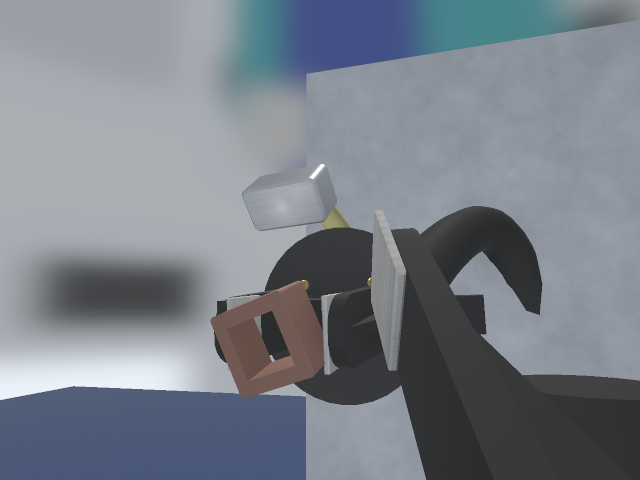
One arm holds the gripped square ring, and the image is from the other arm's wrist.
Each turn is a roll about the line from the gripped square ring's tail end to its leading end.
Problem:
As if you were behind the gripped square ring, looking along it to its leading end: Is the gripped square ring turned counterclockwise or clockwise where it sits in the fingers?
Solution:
clockwise
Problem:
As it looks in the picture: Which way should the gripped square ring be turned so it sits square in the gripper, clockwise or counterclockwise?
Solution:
clockwise
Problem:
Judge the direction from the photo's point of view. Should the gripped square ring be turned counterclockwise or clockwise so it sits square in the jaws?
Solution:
clockwise
